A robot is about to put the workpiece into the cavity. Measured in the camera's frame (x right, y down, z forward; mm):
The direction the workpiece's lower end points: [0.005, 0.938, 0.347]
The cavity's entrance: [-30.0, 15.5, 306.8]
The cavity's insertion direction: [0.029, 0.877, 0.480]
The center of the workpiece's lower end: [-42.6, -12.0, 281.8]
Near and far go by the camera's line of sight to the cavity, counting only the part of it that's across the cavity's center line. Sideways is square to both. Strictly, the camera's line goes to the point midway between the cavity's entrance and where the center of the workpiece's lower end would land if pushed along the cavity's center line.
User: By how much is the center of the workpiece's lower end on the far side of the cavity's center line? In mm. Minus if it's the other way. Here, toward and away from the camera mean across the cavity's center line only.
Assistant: -6.8

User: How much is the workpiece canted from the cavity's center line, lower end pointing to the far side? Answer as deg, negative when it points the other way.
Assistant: -8

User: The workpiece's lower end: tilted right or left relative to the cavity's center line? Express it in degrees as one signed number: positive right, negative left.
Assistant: -3

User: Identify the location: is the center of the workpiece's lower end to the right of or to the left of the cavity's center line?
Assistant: Left
